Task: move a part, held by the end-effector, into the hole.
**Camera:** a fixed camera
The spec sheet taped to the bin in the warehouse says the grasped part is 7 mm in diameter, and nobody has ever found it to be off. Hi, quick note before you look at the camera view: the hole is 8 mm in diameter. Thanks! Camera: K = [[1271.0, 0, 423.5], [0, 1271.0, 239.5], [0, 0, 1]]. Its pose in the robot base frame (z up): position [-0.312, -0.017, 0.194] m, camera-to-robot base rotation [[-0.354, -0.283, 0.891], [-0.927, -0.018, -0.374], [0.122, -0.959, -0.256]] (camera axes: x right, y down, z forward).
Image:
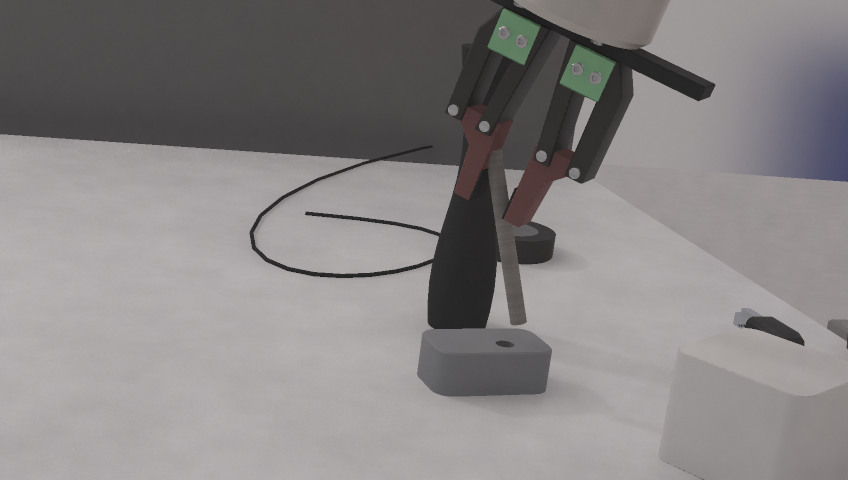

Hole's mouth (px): x=505, y=344
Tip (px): x=518, y=323
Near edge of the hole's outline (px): x=504, y=347
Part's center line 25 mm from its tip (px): x=510, y=265
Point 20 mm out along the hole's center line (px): x=511, y=299
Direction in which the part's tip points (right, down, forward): [0.15, 0.98, 0.13]
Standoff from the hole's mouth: 9.7 mm
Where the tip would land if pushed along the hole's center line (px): x=515, y=345
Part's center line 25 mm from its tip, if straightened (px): x=527, y=266

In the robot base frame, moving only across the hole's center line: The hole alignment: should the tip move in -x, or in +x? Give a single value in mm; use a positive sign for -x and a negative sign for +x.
-1.7

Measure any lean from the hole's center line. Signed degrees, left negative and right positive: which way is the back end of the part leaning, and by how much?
-17°

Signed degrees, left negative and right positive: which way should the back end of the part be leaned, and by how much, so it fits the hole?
+17°

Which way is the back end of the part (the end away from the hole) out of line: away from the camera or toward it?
Away from the camera

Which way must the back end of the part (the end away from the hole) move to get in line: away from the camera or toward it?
Toward it

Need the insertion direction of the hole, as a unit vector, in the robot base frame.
[0.00, 0.00, -1.00]

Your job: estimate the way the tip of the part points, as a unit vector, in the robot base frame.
[-0.22, -0.21, -0.95]
